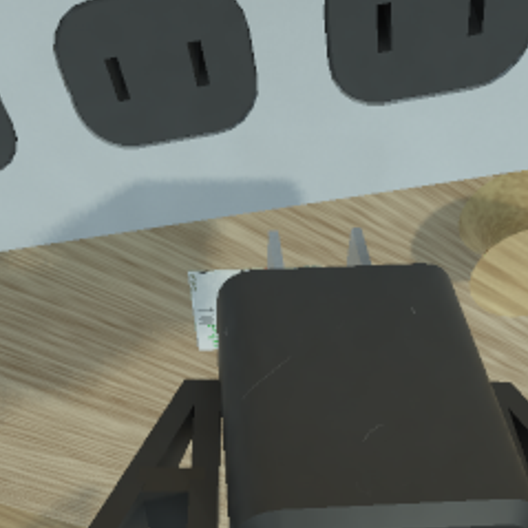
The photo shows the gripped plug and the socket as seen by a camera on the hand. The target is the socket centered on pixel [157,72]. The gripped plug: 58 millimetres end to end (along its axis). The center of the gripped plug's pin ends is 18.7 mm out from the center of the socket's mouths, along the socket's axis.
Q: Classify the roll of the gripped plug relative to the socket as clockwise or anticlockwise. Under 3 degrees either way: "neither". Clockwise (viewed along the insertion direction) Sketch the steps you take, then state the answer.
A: Across its leading end, its midline runs from (267, 247) to (358, 243)
Matched to the socket, that would run from (267, 254) to (358, 236)
So it's rolled about 11° clockwise
Answer: Clockwise

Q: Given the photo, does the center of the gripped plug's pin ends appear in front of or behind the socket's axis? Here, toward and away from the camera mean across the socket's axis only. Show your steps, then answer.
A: Leading end at (312, 245), socket at (157, 72)
Gap along the axis ≈ 18.7 mm
Pushed straight in, it lands at (307, 170)
Its miss has a component of 96.7 px away from the viewer
Scale that way ≈ 5.77 px/mm
Offset = 96.7 / 5.77 = 16.8 mm
Answer: Behind

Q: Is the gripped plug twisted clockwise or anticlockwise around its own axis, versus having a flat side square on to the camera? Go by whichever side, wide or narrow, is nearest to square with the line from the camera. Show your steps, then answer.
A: Across its leading end, its midline runs from (267, 247) to (358, 243)
Square to the camera, that would run from (268, 257) to (358, 233)
So it's rolled about 15° clockwise
Answer: Clockwise

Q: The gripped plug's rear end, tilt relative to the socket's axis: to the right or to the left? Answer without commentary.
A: Right

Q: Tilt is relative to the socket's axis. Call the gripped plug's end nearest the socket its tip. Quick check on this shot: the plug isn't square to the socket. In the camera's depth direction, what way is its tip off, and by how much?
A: Away from the camera, 6°

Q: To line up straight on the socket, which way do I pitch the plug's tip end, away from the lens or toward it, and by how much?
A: Toward the lens, 6°
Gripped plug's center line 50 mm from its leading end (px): (368, 508)
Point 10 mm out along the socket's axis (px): (153, 110)
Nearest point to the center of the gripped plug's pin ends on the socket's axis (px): (148, 147)
